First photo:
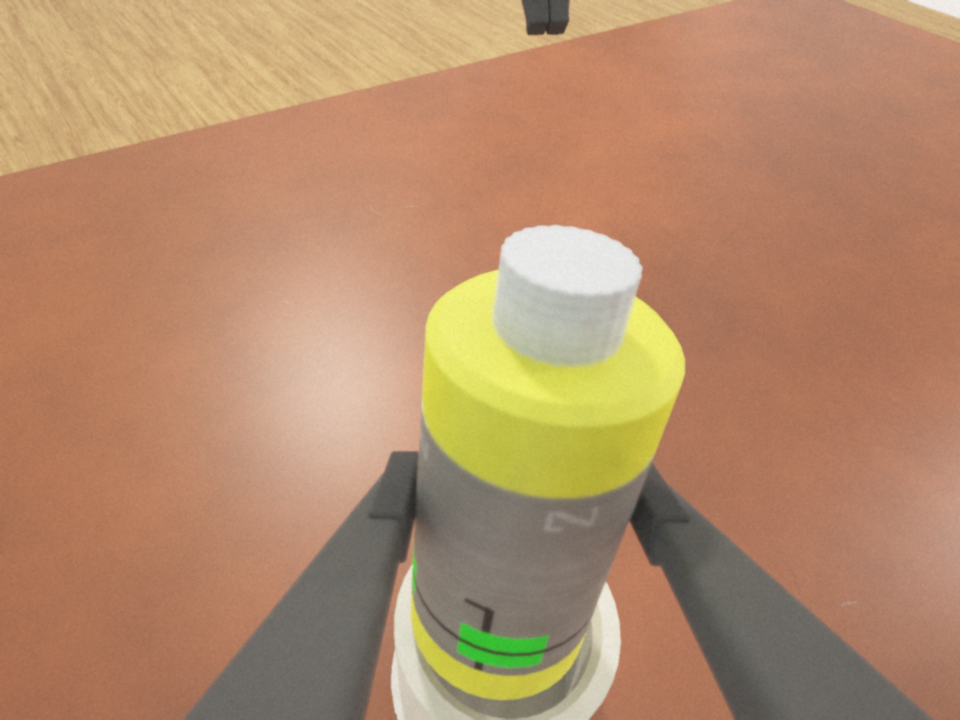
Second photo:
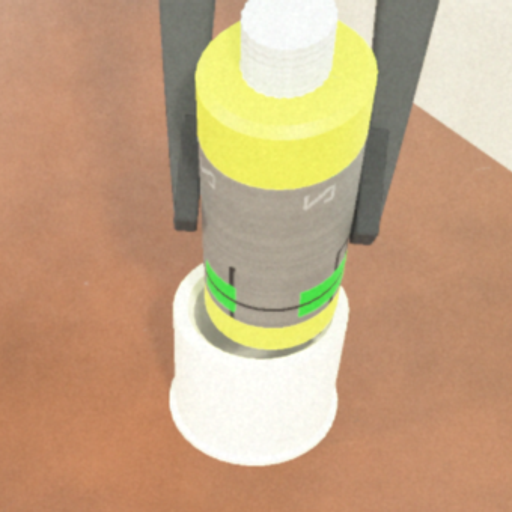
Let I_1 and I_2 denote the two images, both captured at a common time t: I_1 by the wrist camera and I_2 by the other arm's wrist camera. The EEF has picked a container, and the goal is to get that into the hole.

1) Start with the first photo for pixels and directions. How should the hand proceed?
Tilt the container's rear end 10° toward the camera, pivoting on its bottom. Shift the container 2.9 mm right and 1.0 mm away from the camera. Then slide it straight in.
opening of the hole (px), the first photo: (507, 618)
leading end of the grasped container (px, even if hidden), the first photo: (496, 613)
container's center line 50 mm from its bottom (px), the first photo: (527, 467)
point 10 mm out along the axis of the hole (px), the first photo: (512, 602)
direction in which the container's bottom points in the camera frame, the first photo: [-0.10, 0.79, 0.60]
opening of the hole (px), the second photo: (260, 306)
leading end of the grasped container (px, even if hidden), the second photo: (271, 298)
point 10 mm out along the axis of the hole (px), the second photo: (262, 280)
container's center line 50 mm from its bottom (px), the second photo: (278, 173)
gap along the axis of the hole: 3.3 mm
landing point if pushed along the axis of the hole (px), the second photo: (270, 306)
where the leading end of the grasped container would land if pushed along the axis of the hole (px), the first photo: (495, 618)
